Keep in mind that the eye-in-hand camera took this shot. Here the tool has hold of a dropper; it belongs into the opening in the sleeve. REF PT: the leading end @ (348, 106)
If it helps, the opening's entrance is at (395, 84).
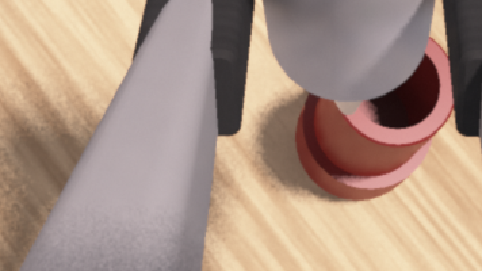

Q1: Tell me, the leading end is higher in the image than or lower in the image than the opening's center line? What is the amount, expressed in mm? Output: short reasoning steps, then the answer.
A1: Leading end at (348, 106), opening at (395, 84)
Gap along the axis ≈ 24.2 mm
Pushed straight in, it lands at (328, 139)
Its miss has a component of 56.7 px down in the image
Scale that way ≈ 6.66 px/mm
Offset = 56.7 / 6.66 = 8.5 mm
Answer: lower, 8.5 mm
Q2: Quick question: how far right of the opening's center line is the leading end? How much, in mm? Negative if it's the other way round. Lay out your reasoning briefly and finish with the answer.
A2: Leading end at (348, 106), opening at (395, 84)
Gap along the axis ≈ 24.2 mm
Pushed straight in, it lands at (328, 139)
Its miss has a component of 67.9 px left
Scale that way ≈ 6.69 px/mm
Offset = 67.9 / 6.69 = 10.1 mm
Answer: -10.1
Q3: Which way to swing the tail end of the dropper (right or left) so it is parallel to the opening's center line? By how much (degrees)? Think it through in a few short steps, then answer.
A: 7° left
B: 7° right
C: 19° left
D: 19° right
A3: Leading end at (348, 106)
30 mm back along its center line: (348, 24)
If it were straight, that would be at (382, 50)
The difference has a component of 33.2 px left
At about 9.26 px/mm, that's 33.2 / 9.26 = 3.6 mm
Its tail end leans asin(3.6 / 30) = 7° that way, so its leading end points right
Answer: B
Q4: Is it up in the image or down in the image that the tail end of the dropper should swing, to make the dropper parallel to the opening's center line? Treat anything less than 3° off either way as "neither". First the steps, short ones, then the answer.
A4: Leading end at (348, 106)
30 mm back along its center line: (348, 24)
If it were straight, that would be at (382, 50)
The difference has a component of 26.5 px up in the image
At about 9.06 px/mm, that's 26.5 / 9.06 = 2.9 mm
Its tail end leans asin(2.9 / 30) = 6° that way, so its leading end points down in the image
Answer: down
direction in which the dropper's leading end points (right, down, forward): [0.02, 0.39, 0.92]
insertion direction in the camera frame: [-0.11, 0.30, 0.95]
